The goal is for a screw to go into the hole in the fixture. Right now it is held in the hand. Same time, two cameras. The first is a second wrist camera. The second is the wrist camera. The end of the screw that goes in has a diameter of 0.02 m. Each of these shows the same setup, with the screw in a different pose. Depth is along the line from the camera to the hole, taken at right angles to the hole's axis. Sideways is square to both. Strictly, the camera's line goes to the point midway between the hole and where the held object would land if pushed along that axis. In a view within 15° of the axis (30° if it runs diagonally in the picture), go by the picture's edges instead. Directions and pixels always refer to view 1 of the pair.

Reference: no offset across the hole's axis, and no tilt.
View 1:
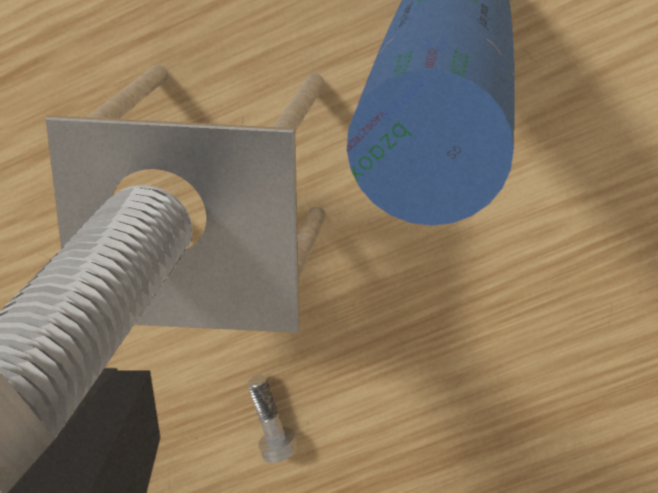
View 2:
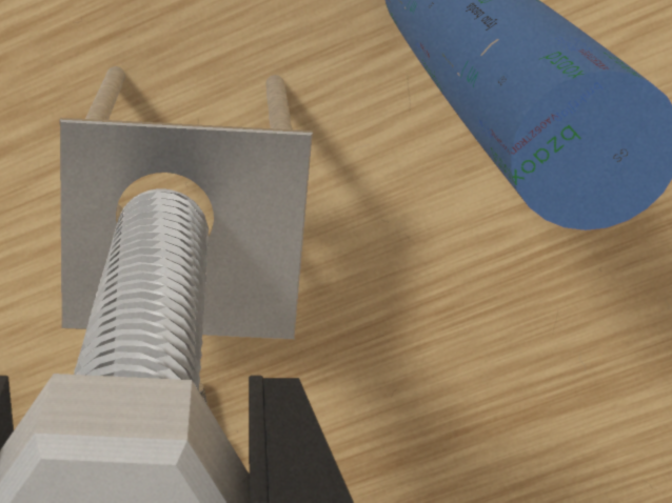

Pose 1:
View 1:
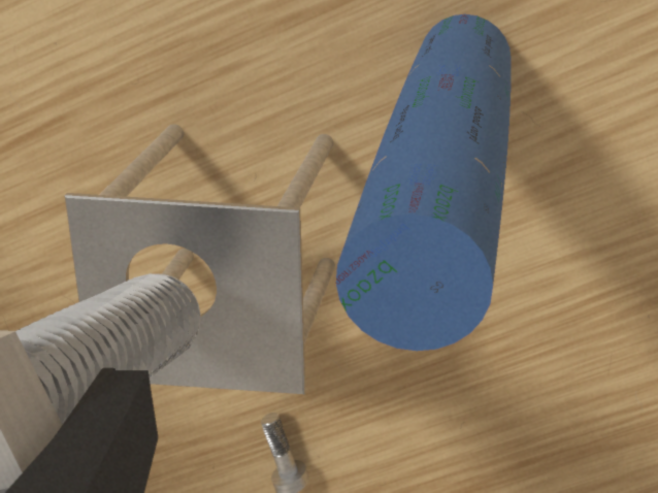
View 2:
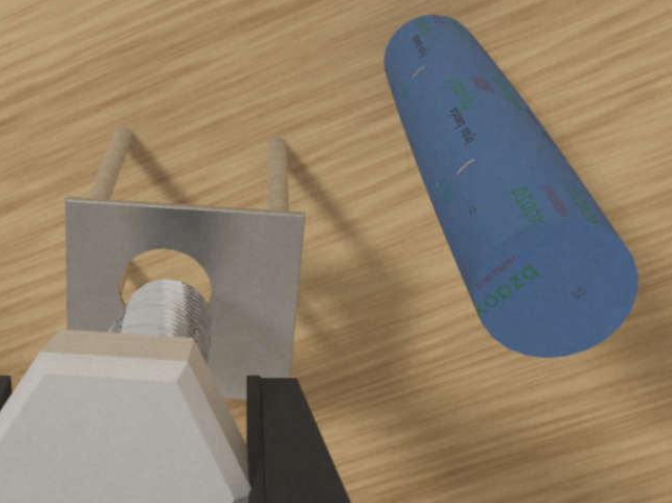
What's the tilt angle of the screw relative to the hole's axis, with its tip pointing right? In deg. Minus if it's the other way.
11
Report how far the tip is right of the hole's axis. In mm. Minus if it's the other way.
2

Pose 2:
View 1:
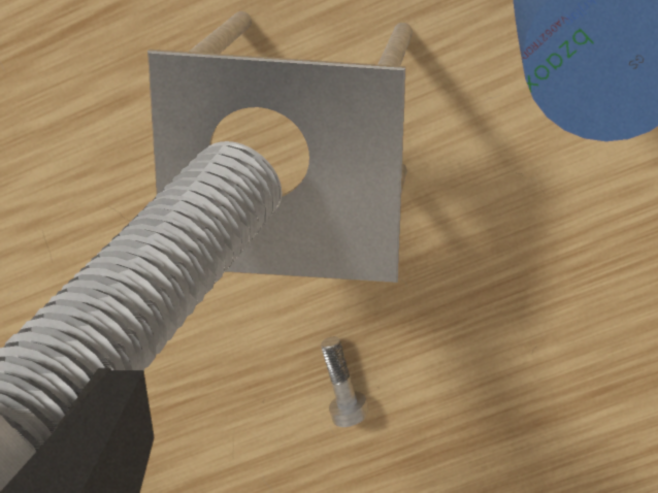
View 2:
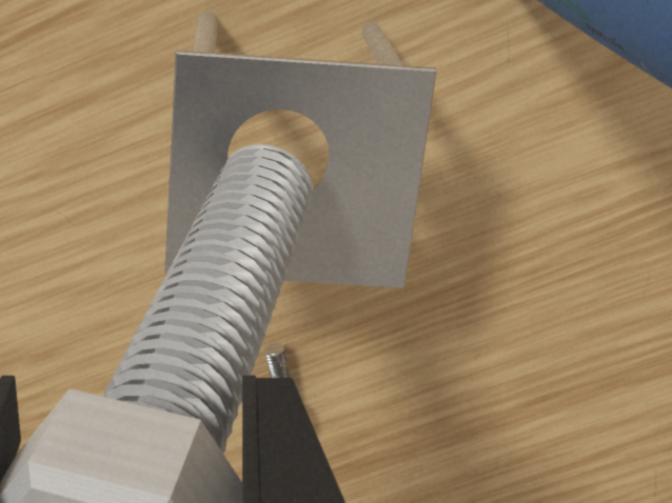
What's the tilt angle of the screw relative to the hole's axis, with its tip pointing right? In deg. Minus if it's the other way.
15
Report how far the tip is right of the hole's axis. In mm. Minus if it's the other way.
-3
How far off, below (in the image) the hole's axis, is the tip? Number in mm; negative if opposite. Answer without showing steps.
3

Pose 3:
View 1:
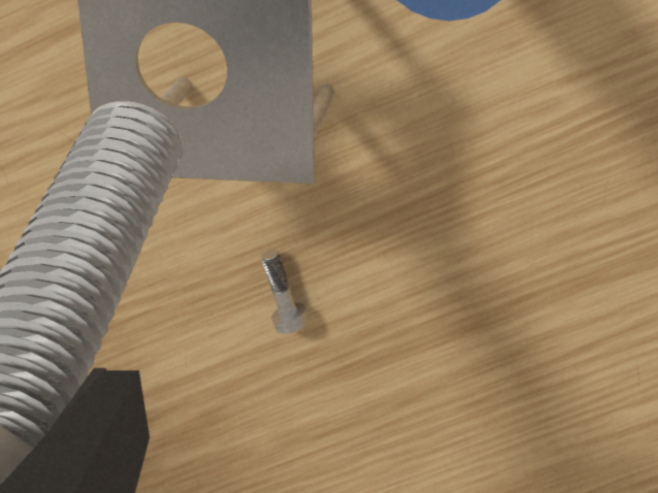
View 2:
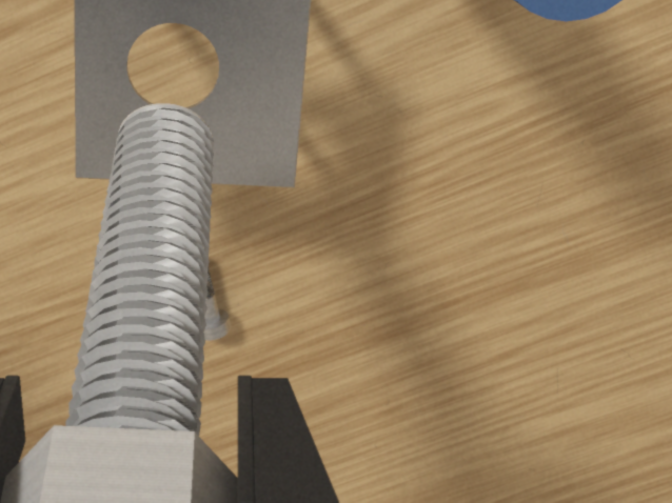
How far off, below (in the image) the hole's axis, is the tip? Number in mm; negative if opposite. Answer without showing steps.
5

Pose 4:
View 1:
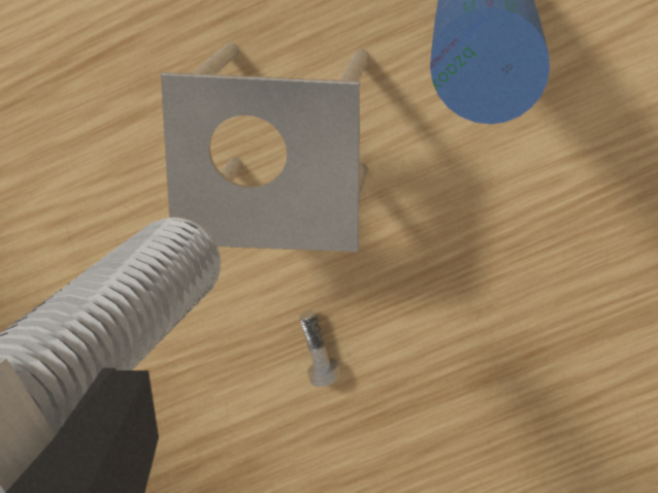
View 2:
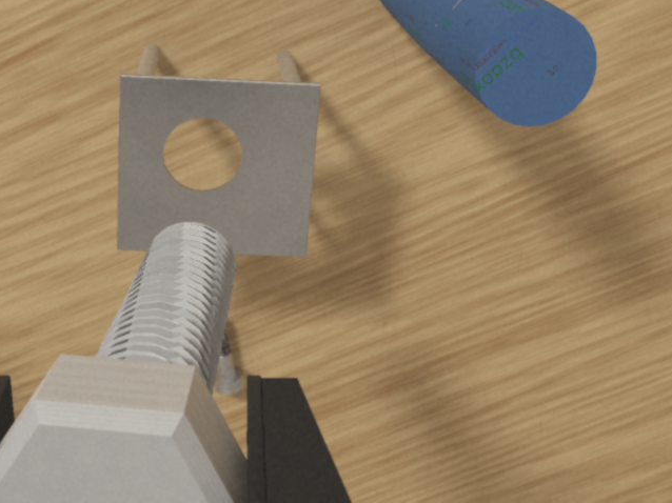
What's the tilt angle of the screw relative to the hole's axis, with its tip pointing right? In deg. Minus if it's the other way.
6
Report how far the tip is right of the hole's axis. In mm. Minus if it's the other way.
-2
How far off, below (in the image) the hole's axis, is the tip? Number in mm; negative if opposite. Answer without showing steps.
5

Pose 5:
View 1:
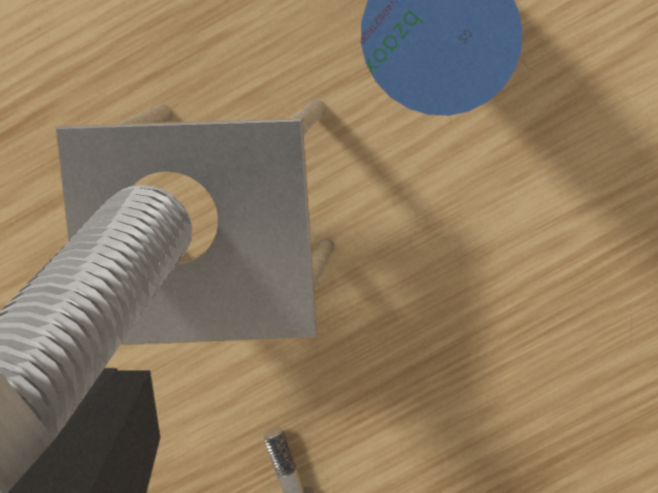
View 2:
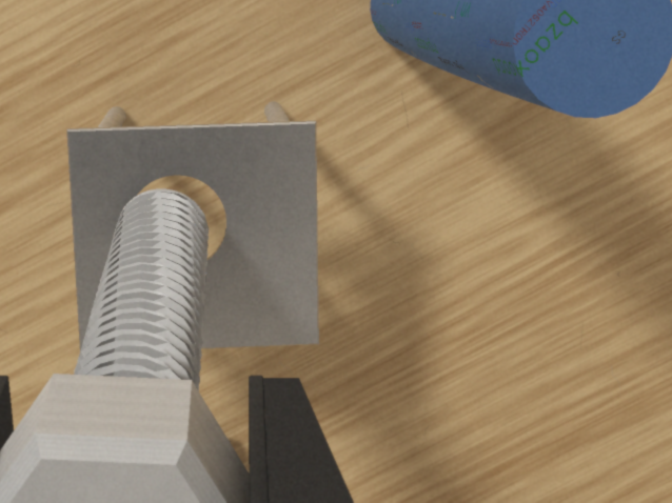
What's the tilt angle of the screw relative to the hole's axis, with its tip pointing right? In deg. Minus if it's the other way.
2
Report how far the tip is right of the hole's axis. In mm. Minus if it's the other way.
-3
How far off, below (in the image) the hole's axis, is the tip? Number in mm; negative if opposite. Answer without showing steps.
0
